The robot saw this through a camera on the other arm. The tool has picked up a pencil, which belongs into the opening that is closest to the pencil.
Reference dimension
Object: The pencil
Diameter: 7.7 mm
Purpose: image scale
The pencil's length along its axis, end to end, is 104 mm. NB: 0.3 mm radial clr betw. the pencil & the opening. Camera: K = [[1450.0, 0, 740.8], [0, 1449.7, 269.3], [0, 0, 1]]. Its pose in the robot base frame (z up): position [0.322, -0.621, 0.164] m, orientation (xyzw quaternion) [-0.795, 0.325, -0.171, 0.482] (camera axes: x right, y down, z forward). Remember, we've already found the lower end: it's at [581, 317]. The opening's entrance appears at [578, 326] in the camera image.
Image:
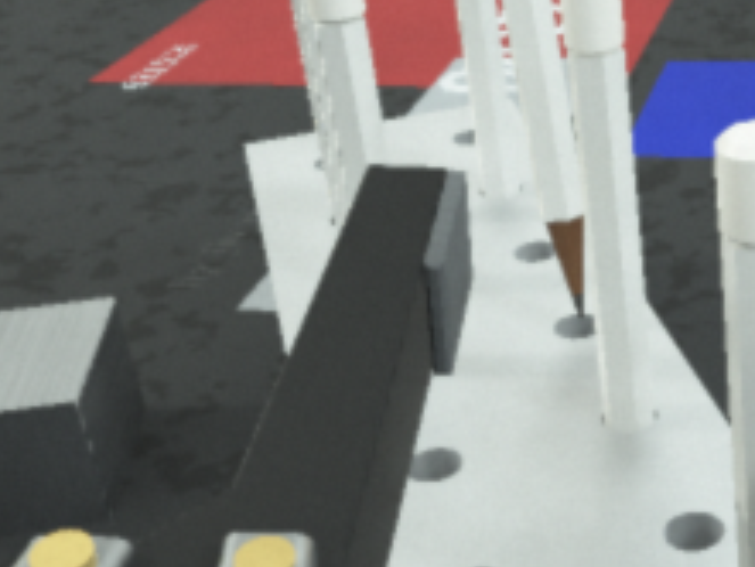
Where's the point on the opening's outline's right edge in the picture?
[602, 323]

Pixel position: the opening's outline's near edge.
[579, 338]

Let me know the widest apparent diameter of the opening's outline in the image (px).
50 px

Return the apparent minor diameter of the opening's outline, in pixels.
25 px

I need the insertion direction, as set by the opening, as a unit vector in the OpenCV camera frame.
[0.04, 0.88, 0.48]

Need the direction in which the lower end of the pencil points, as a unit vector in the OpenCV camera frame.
[0.11, 0.92, 0.38]

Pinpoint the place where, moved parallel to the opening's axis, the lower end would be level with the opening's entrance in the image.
[582, 327]

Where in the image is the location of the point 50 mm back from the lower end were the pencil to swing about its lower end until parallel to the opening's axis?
[549, 22]

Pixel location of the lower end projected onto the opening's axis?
[577, 316]

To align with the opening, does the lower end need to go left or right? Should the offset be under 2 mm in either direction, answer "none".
none

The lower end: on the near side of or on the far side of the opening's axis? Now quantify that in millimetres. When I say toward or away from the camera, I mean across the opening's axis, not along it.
0 mm

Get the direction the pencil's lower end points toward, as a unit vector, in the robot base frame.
[-0.01, -0.12, -0.99]

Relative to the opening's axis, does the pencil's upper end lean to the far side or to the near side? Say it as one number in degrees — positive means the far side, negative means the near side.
6

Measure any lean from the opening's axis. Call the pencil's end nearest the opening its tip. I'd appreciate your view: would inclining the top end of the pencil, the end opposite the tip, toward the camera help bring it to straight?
Yes

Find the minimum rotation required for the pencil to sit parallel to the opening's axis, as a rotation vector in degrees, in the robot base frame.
[7, -1, 0]

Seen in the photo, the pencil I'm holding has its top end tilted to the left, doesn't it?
Yes

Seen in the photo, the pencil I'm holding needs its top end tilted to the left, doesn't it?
No
